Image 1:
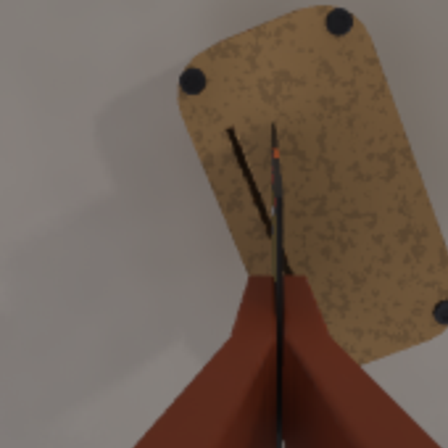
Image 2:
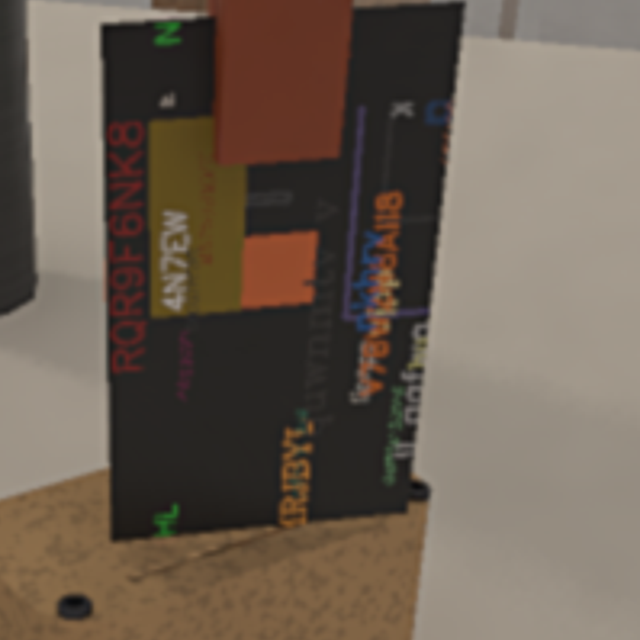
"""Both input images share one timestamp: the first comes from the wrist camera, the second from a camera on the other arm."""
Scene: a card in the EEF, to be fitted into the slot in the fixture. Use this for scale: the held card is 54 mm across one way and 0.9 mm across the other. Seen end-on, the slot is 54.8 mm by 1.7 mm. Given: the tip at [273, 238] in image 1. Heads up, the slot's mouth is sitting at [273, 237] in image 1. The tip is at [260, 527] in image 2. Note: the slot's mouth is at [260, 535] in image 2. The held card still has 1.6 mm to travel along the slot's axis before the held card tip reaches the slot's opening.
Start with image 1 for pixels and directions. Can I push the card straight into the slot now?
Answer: Not yet. Roll the card 22 degrees anticlockwise, as seen from its tail end. Then guide it straight in.

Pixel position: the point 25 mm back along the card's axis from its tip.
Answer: [274, 267]

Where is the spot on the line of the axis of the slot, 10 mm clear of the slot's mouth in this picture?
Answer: [273, 247]

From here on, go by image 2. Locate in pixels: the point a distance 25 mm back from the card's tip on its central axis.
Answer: [266, 398]

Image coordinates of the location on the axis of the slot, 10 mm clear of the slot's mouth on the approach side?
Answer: [263, 485]

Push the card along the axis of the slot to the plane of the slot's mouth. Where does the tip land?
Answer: [259, 535]

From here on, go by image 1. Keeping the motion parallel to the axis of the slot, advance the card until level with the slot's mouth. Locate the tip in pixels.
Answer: [272, 236]
